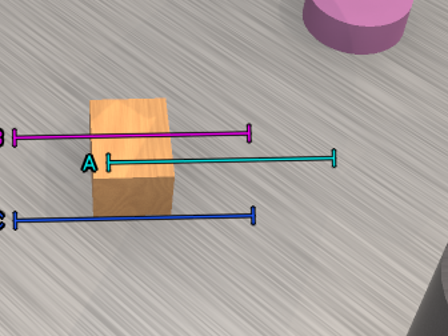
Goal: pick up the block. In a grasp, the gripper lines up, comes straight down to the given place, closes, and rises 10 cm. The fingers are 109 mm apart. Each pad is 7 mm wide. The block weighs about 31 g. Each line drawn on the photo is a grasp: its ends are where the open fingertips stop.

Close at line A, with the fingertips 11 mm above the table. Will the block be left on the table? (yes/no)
yes
